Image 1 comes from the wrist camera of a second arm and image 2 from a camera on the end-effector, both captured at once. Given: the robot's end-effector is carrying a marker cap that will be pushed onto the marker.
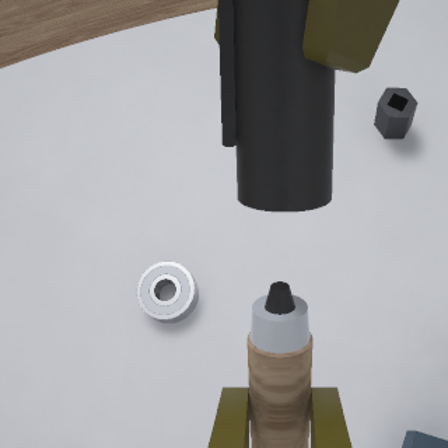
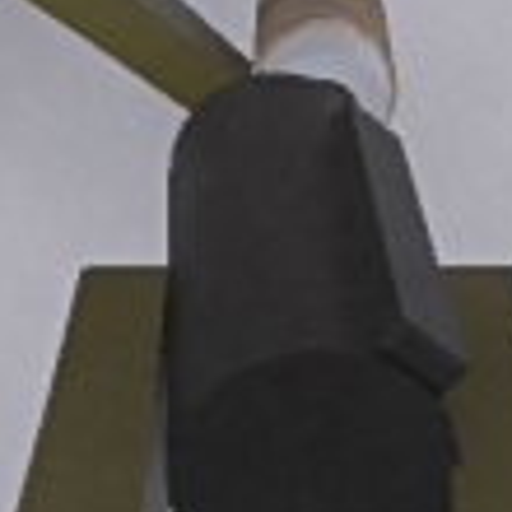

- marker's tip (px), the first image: (280, 286)
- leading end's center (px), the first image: (284, 198)
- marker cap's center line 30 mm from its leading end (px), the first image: (284, 38)
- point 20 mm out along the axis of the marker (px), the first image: (280, 196)
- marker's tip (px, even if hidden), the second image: (325, 128)
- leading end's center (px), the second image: (275, 171)
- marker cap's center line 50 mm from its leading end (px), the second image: (312, 462)
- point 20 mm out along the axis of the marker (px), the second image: (329, 197)
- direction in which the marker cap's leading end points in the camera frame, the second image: [-0.05, -0.38, 0.92]
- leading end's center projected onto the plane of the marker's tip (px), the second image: (277, 100)
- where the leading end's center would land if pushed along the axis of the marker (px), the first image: (284, 298)
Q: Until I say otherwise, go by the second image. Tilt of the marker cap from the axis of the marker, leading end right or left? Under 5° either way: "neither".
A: neither
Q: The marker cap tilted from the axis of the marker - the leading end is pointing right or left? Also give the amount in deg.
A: left, 3°
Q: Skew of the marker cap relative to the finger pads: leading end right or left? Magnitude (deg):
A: left, 3°
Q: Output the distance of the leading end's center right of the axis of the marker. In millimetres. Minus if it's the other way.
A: -4.5
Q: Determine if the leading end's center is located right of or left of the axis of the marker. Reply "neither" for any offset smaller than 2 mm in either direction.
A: left
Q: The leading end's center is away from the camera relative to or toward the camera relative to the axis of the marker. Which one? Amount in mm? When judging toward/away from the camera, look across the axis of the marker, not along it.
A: toward, 2.8 mm
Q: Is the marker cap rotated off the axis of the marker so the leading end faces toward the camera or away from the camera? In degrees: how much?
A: toward, 3°
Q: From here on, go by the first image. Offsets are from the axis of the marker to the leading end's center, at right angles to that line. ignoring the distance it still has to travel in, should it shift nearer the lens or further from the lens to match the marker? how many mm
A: further from the lens, 5.2 mm
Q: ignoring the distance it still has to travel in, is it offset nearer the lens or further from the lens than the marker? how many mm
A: nearer the lens, 5.2 mm
